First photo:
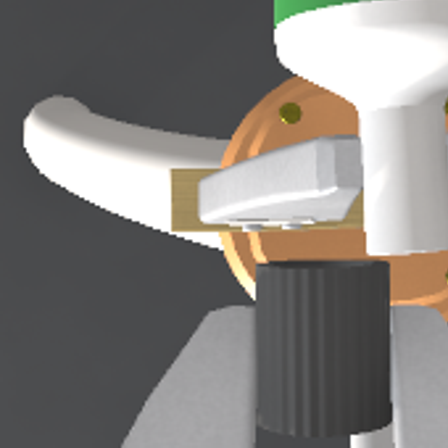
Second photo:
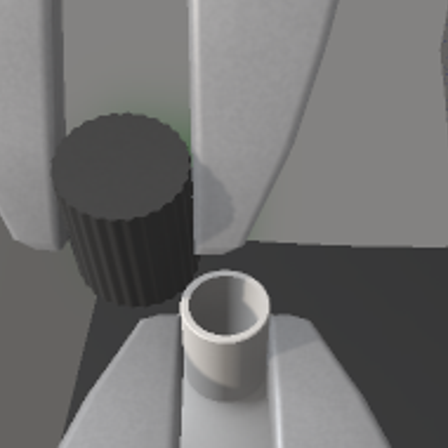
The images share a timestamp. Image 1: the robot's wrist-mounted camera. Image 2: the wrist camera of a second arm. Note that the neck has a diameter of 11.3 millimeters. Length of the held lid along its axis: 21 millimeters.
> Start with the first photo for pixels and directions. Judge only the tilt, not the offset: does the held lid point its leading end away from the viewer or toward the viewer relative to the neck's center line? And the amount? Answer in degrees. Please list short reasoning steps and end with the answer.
Leading end at [322, 263]
20 mm back along its center line: [324, 416]
If it were straight, that would be at [330, 417]
The difference has a component of 1.1 px away from the viewer
At about 1.58 px/mm, that's 1.1 / 1.58 = 0.7 mm
Its back end leans asin(0.7 / 20) = 2° that way, so its leading end points toward the viewer
=> toward, 2°
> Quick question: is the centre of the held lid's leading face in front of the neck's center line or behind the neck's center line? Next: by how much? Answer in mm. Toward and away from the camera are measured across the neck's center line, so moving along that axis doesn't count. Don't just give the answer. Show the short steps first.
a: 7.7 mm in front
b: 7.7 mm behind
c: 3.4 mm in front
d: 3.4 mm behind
The first photo: leading end at [322, 263], neck at [411, 252]
The second photo: leading end at [138, 256], neck at [225, 305]
Let g be the gap along the axis, d the offset away from the first photo's camera, and s the offset to the right in the first photo
s ≈ -11.0 mm
In the first photo it looks 0.8 mm out along the axis: 1.0 g - 0.04 d = 0.8
In the second photo it looks 6.4 mm out along the axis: 0.5 g - 0.86 d + 0.04 s = 6.4
Solving: g = 0.5 mm, d = -7.7 mm
=> a
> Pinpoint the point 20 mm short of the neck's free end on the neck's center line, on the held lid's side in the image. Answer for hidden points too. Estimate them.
[419, 397]
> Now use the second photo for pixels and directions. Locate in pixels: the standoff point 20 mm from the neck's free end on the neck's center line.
[226, 216]
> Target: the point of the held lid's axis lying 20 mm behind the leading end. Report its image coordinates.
[120, 167]
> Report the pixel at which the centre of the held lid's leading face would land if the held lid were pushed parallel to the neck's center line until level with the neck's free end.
[138, 258]
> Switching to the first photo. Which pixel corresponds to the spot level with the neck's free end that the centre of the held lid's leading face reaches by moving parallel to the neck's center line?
[322, 259]
